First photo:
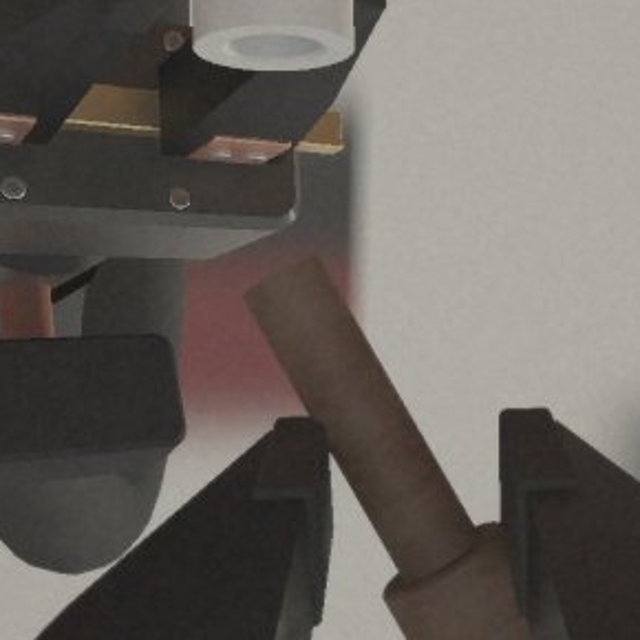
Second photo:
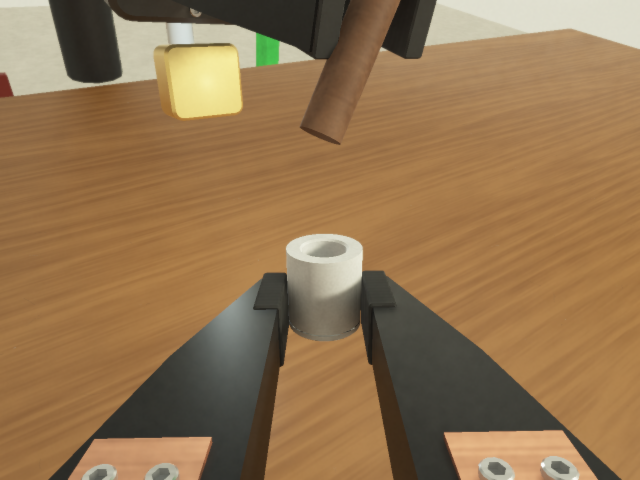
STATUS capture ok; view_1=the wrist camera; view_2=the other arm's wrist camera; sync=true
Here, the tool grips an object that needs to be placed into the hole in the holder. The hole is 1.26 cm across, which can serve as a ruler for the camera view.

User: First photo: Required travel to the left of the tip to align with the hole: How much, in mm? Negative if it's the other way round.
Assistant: -0.2

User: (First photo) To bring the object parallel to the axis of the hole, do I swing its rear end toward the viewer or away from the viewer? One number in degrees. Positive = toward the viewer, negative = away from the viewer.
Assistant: -5

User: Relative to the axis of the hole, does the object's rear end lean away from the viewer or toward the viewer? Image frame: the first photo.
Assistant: Toward

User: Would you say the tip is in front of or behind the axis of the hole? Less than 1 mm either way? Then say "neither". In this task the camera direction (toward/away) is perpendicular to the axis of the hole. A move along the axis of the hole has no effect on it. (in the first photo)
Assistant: In front

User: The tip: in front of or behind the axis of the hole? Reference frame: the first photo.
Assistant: In front

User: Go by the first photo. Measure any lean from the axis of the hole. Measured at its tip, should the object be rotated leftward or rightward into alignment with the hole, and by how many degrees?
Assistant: Rightward, 28°

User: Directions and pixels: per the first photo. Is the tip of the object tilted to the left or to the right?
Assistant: The tip is tilted to the left.
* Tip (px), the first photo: [280, 276]
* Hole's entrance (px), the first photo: [274, 49]
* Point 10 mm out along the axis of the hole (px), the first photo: [277, 124]
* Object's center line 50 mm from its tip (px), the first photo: [471, 609]
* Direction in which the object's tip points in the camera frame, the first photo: [-0.50, -0.87, 0.03]
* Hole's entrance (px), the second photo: [324, 247]
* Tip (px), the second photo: [320, 135]
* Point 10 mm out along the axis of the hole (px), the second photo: [324, 213]
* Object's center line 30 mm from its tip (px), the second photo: [365, 24]
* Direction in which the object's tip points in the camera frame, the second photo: [-0.39, 0.92, 0.09]
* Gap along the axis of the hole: 30.5 mm
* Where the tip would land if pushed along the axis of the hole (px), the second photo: [320, 245]
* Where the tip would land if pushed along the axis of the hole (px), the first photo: [273, 45]

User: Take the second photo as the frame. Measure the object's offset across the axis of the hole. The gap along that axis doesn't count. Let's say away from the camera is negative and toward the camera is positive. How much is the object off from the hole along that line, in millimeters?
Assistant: -1.6 mm

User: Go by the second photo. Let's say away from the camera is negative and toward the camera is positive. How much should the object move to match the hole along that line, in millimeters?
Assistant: +1.6 mm
